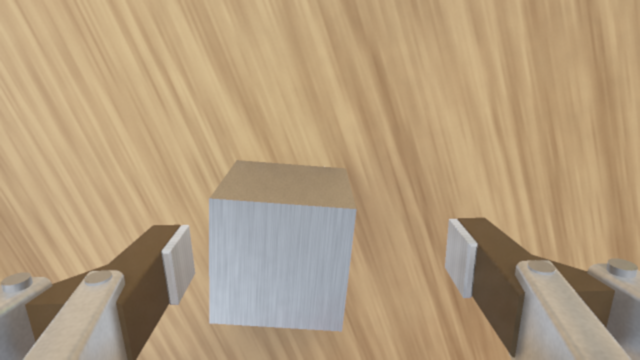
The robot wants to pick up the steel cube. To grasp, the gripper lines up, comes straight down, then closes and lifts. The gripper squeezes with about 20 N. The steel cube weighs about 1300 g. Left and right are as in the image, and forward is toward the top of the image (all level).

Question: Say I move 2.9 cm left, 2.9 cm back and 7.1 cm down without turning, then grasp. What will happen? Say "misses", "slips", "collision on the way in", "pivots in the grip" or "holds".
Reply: collision on the way in

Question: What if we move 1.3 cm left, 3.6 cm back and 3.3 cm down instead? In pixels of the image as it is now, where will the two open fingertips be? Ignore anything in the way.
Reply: (194, 294) and (375, 290)

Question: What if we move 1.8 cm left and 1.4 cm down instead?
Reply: (144, 227) and (370, 222)

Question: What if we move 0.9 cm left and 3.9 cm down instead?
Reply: (199, 197) and (387, 193)
